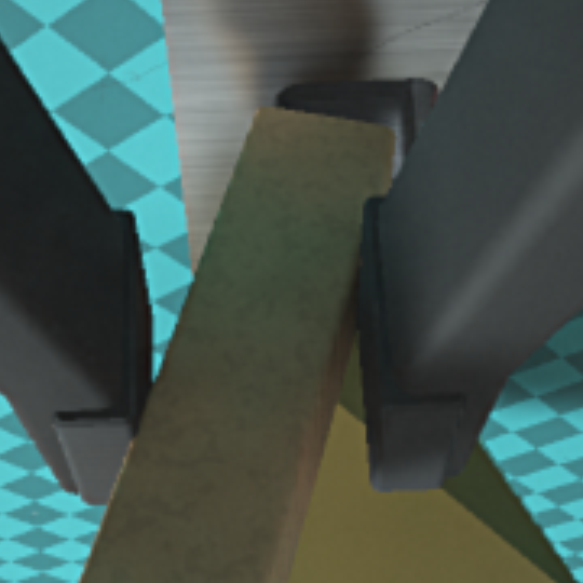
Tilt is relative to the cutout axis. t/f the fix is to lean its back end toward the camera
false
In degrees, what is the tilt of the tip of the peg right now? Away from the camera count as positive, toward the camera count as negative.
+10°
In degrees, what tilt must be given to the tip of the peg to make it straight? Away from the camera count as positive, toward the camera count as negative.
-10°
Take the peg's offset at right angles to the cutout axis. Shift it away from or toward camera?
Away
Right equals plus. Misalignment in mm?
-3.8 mm
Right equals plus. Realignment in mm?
3.8 mm
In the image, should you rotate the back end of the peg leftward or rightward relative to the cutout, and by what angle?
Rightward, 16°
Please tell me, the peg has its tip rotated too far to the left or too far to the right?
Too far to the right.
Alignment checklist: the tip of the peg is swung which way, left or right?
right
